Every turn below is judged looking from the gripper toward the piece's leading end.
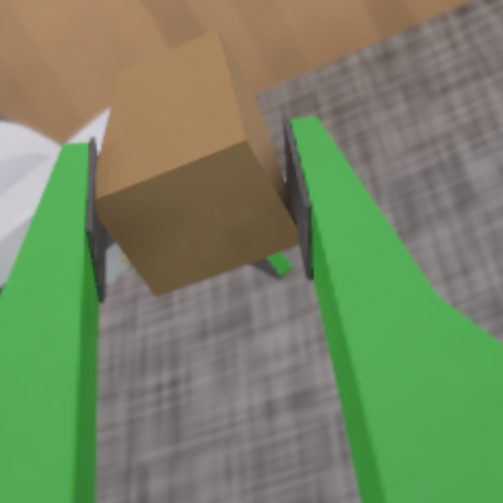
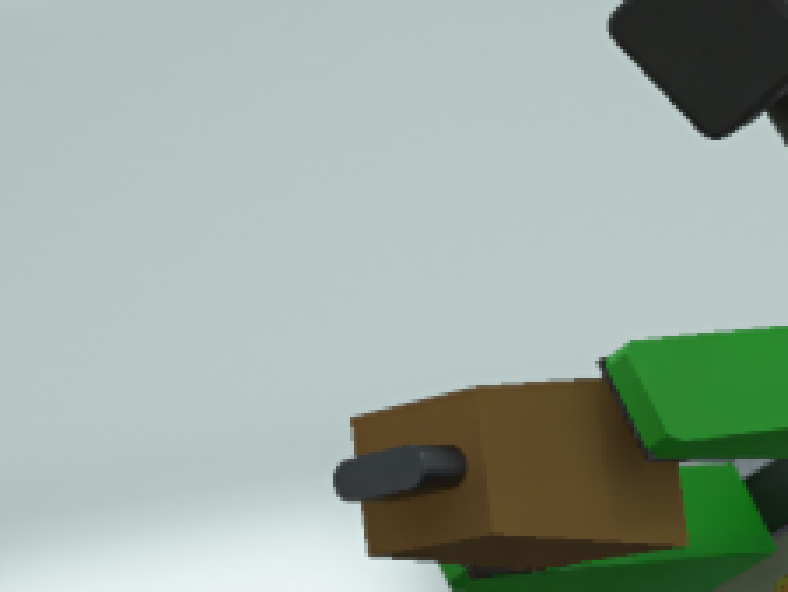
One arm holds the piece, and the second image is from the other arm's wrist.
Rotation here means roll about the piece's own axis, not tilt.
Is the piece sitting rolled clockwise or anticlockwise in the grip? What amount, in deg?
Anticlockwise, 21°
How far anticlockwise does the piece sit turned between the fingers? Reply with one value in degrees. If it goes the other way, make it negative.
21
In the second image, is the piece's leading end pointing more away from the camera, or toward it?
Toward
